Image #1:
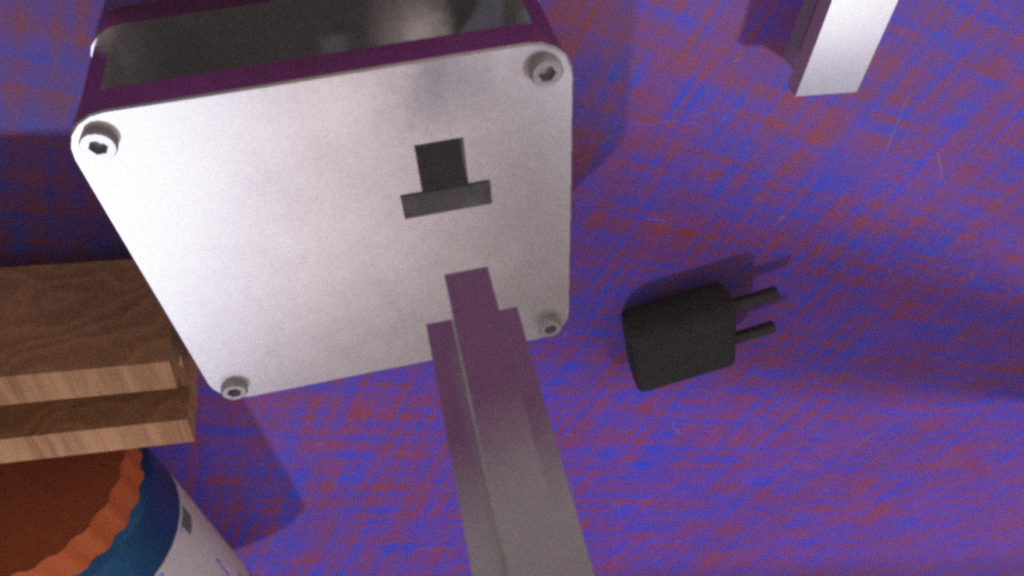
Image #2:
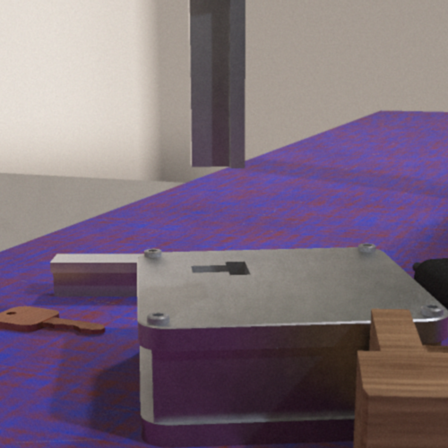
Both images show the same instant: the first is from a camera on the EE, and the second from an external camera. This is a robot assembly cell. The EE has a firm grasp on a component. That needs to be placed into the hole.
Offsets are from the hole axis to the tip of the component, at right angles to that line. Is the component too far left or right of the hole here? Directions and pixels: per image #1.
left

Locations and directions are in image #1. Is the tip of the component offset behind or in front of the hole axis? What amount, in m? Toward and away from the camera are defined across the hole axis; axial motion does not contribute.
0.001 m in front

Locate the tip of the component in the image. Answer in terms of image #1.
[470, 302]

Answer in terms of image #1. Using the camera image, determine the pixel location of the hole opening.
[443, 177]

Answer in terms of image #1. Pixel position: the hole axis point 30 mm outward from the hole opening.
[471, 290]

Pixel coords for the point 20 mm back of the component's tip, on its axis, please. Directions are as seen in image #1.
[493, 400]

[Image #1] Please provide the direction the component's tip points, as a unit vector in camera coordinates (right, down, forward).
[-0.21, -0.73, 0.65]

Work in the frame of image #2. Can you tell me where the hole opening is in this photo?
[219, 268]

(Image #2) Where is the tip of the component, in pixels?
[216, 165]

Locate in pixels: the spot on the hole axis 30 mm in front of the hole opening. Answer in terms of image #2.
[219, 175]

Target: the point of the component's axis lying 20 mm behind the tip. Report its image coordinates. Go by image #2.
[216, 98]

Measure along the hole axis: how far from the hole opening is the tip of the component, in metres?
0.033 m

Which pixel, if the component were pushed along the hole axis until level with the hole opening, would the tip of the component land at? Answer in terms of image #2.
[217, 269]

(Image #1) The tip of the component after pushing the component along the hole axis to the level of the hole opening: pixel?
[439, 175]

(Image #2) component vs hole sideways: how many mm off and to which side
1 mm, left

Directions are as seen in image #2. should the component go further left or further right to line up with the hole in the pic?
further right
